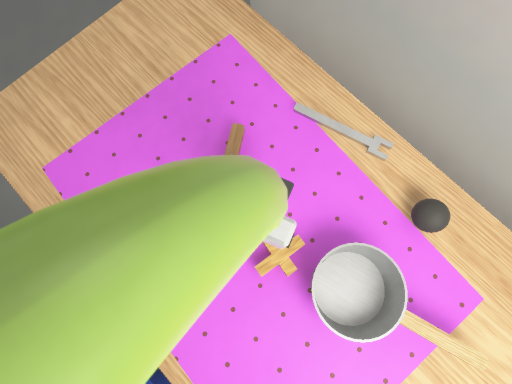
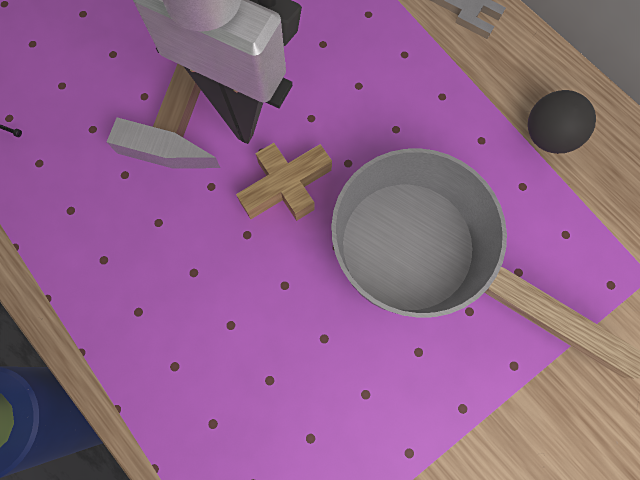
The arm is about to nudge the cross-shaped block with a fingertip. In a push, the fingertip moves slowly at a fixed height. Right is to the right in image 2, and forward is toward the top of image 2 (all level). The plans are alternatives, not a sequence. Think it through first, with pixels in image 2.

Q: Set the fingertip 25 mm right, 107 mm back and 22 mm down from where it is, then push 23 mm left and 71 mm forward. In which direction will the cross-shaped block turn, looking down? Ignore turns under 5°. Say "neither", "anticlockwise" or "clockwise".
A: Center of mass: (285, 182)
Path: (272, 259) to (249, 184)
Looking along the push, its line passes 32 mm left of the center of mass.
Pushing on the left turns it clockwise.
Answer: clockwise

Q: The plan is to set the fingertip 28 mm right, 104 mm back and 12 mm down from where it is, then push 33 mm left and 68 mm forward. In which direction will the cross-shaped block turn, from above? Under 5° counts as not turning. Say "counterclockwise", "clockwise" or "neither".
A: Center of mass: (285, 182)
Path: (276, 253) to (241, 180)
Looking along the push, its line passes 36 mm left of the center of mass.
Pushing on the left turns it clockwise.
Answer: clockwise
